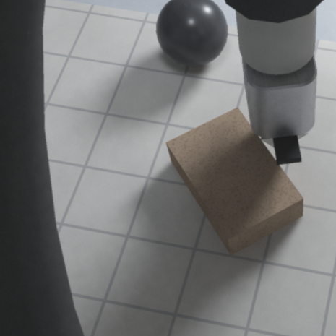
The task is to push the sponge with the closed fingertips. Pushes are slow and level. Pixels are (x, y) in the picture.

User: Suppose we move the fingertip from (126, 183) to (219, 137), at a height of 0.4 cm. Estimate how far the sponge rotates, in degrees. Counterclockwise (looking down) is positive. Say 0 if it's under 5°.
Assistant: -40
